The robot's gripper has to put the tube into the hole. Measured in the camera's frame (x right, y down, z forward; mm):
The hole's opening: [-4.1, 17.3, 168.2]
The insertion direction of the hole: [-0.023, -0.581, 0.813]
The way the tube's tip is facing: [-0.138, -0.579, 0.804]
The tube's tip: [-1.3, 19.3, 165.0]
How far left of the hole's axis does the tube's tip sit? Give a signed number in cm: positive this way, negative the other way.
-0.26
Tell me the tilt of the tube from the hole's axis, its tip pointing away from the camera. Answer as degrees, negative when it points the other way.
0
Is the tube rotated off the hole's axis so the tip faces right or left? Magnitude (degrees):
Left, 7°
